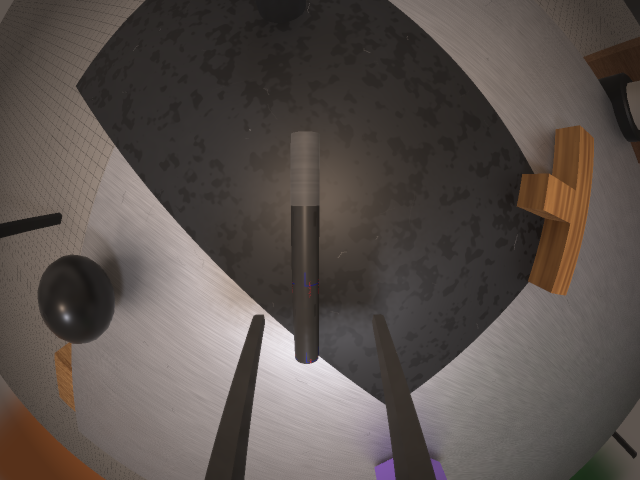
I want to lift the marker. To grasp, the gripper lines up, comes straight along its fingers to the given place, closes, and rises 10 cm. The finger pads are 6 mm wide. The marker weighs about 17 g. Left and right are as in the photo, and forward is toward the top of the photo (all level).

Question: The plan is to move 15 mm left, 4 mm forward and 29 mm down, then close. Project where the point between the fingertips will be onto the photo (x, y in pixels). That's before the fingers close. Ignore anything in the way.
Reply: (294, 290)

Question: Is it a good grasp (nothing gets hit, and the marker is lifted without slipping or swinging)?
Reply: Yes
